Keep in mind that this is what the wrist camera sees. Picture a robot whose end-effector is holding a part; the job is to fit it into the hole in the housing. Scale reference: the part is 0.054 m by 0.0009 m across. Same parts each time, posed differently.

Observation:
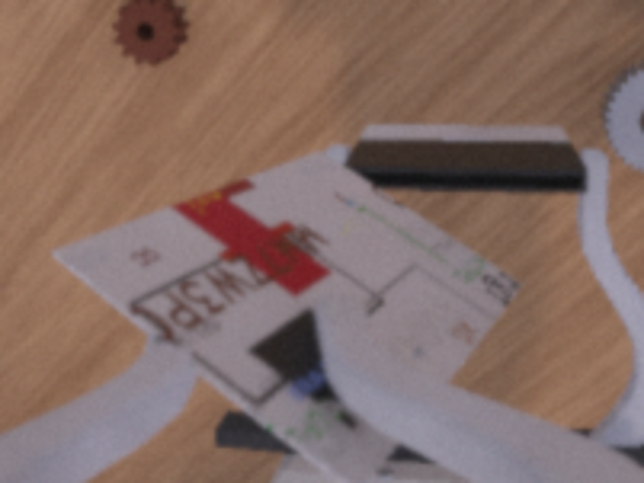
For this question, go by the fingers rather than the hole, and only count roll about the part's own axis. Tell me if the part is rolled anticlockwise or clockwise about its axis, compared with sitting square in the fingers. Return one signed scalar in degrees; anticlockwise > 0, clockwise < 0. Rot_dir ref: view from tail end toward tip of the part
-28.8
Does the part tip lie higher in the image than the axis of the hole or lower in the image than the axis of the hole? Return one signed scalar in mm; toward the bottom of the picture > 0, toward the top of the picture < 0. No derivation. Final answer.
4
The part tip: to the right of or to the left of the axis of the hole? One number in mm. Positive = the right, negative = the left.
-10

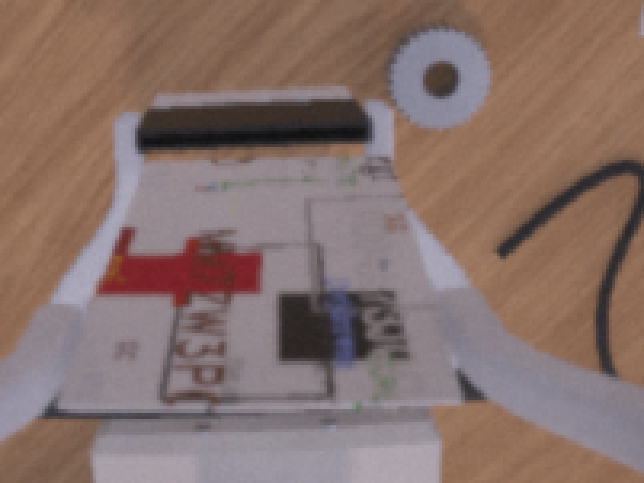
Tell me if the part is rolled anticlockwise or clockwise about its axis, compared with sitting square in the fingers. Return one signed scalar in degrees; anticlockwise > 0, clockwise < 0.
0.2
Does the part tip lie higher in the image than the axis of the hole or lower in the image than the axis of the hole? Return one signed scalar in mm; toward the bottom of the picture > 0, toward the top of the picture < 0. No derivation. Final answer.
1
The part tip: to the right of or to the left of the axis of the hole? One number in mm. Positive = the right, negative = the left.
3

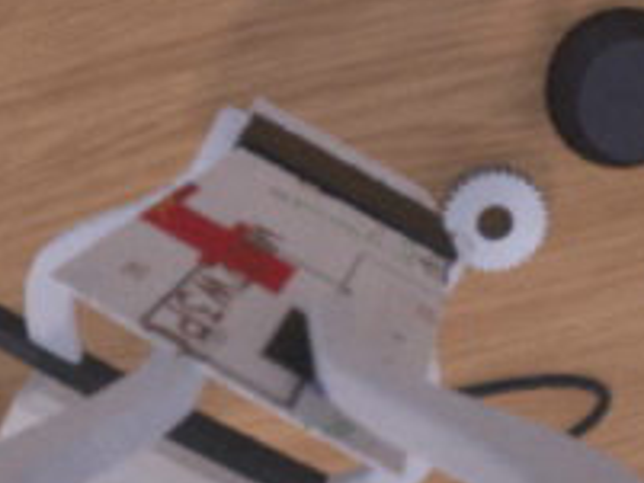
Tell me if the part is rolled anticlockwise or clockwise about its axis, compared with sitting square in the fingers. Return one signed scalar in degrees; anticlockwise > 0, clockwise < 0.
-27.7
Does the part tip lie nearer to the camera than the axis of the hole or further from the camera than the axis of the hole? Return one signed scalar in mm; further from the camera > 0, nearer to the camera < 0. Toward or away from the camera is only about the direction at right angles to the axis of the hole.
-3
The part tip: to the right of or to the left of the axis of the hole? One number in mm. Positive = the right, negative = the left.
-1

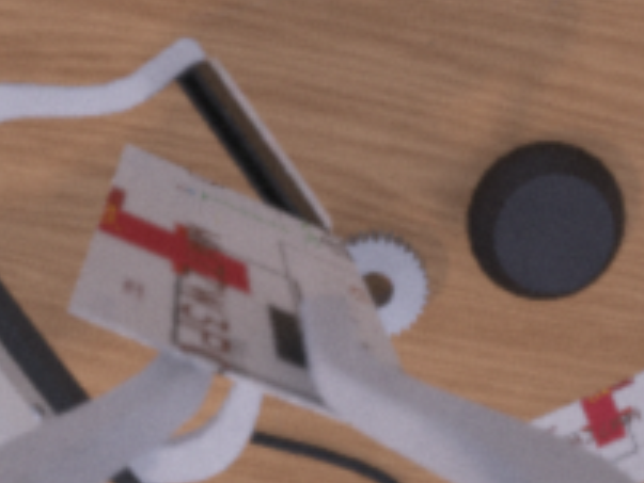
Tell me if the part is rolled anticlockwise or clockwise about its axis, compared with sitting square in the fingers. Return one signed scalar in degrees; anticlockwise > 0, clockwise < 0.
-28.3
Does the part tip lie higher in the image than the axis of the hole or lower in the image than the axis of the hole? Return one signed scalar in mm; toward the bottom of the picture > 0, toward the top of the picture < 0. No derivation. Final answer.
3
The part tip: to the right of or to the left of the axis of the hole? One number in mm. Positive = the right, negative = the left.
-4

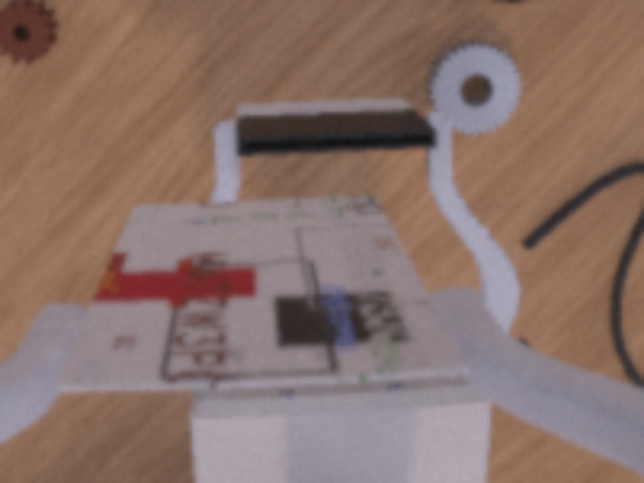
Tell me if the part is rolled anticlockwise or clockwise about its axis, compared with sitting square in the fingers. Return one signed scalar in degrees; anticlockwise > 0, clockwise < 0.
0.0
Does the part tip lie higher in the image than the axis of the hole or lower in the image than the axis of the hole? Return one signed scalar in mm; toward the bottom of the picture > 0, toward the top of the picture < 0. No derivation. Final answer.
1
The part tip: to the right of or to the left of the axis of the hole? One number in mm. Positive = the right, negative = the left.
-25

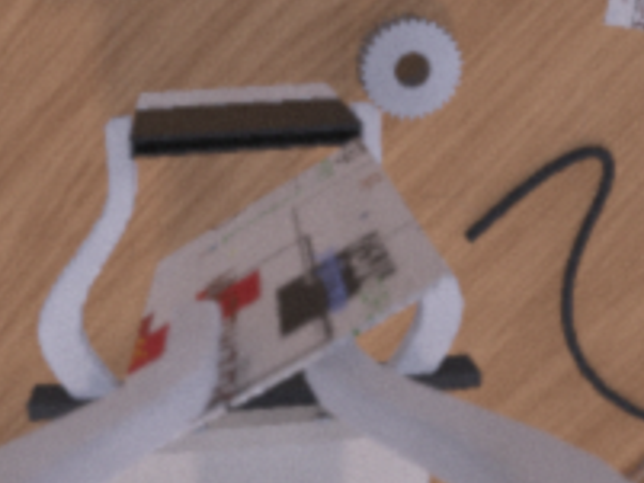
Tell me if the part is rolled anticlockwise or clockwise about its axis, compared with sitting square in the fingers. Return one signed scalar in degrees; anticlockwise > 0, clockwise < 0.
30.4
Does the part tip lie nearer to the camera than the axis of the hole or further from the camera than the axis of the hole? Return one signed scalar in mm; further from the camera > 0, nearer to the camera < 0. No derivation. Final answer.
8

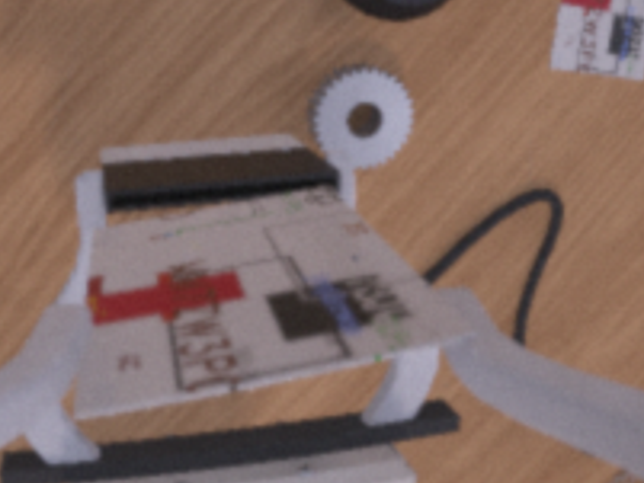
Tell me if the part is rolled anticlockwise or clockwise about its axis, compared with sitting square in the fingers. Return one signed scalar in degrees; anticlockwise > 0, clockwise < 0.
6.1
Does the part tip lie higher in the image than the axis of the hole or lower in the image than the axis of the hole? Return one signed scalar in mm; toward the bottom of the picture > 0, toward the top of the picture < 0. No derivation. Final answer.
0
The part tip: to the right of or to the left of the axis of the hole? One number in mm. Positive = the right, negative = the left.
-6
